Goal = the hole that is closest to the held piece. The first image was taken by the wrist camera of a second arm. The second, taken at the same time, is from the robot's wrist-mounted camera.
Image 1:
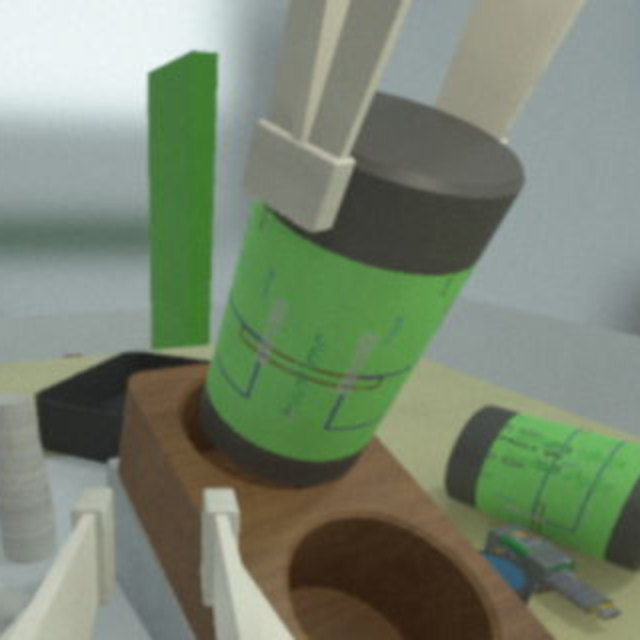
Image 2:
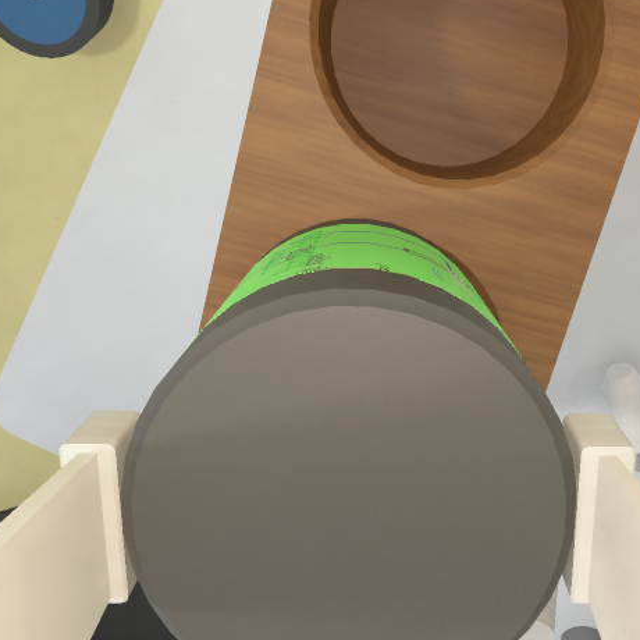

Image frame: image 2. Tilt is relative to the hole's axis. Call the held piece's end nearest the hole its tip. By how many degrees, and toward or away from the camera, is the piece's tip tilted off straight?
2 degrees, away from the camera.
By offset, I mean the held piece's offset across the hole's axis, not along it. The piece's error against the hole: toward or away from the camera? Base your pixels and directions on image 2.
Toward
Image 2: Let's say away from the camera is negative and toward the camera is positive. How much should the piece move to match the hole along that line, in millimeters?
-4.5 mm
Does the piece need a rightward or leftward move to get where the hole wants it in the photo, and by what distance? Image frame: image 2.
Rightward, 3.5 mm
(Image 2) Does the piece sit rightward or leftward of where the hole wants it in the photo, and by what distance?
Leftward, 3.5 mm
